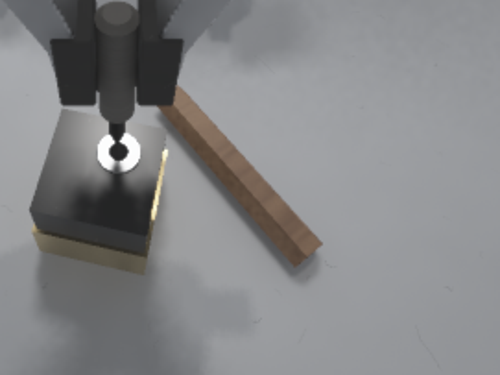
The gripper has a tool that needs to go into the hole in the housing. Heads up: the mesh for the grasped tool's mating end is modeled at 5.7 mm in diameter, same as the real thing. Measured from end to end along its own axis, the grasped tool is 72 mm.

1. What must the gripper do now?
It's lined up and straight, so guide it straight in.
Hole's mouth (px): (118, 151)
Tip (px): (116, 143)
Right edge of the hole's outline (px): (129, 151)
